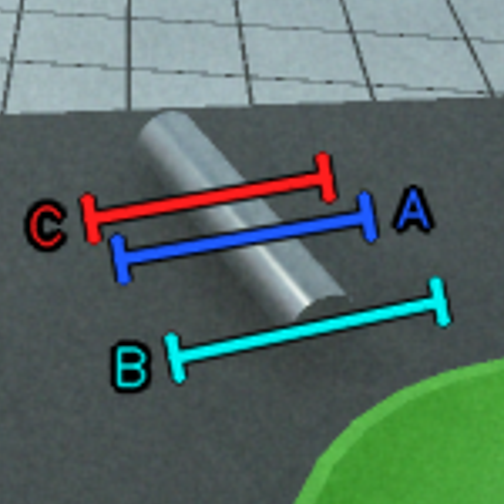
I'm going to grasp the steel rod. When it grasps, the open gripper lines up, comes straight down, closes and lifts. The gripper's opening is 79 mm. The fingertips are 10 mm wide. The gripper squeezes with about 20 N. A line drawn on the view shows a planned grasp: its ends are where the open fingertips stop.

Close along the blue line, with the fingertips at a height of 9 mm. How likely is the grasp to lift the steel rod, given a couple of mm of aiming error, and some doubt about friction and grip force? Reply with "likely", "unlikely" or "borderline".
likely
